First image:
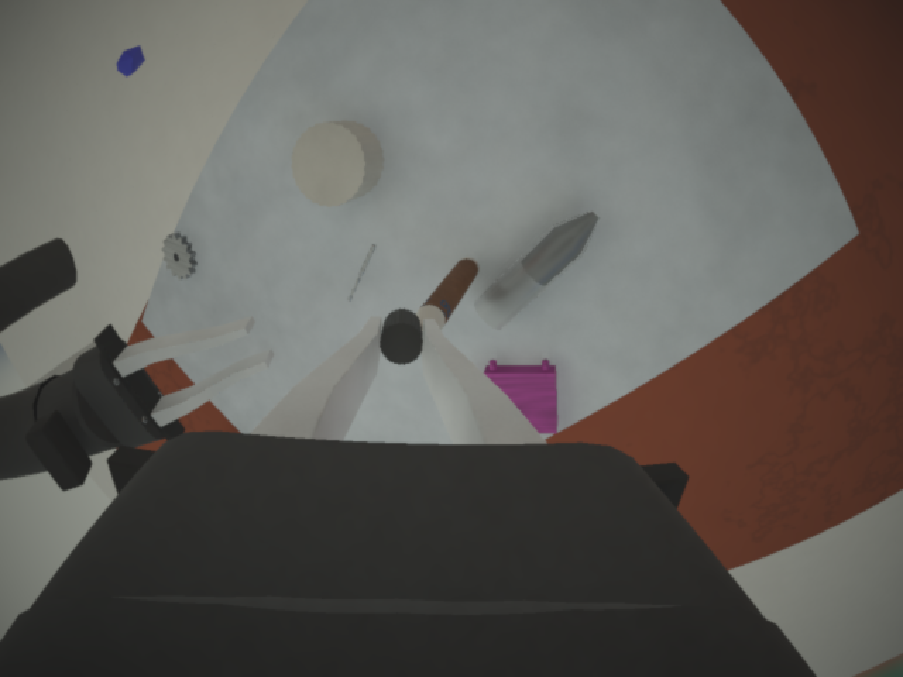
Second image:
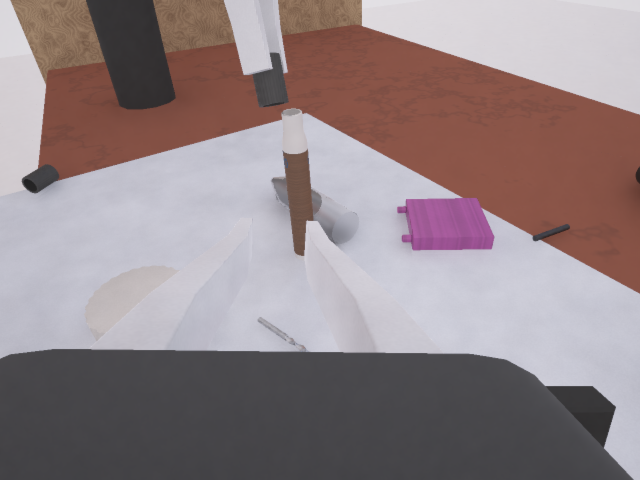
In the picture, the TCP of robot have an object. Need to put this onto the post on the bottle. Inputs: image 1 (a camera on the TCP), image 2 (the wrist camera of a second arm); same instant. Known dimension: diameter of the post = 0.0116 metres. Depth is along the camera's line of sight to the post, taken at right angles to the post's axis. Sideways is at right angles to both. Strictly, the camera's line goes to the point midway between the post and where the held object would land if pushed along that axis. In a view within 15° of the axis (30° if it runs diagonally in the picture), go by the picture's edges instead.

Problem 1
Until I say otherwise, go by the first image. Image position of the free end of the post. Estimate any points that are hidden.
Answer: (415,339)
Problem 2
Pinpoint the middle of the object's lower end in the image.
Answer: (402,327)
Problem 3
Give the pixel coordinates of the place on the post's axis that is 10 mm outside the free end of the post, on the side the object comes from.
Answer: (407,350)
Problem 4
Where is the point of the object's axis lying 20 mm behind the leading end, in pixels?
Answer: (401,340)
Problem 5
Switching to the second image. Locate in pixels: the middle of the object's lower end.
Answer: (273,104)
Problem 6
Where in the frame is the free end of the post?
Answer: (291,112)
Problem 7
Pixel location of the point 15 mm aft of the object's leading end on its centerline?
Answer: (268,75)
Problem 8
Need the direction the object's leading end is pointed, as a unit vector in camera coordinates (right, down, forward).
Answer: [0.18, 0.96, 0.22]
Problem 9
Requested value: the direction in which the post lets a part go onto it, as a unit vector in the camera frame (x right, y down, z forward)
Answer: [0.04, 0.80, 0.59]
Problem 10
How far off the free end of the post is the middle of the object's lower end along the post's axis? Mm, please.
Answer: 5.4 mm
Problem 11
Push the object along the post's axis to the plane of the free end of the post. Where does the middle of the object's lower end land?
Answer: (275,114)
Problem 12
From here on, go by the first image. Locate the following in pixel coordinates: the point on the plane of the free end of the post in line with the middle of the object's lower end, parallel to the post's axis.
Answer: (406,321)
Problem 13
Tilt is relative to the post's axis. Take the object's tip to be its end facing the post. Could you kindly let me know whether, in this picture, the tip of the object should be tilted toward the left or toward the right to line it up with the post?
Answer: The tip should be tilted toward the right.
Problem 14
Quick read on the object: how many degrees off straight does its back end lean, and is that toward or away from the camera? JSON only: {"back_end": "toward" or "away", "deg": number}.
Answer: {"back_end": "toward", "deg": 23}
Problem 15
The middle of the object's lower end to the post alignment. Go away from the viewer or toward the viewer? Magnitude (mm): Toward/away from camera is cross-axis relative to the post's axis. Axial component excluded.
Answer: away, 4.7 mm
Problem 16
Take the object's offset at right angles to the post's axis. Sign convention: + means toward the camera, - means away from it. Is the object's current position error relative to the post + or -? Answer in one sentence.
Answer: The error is +.
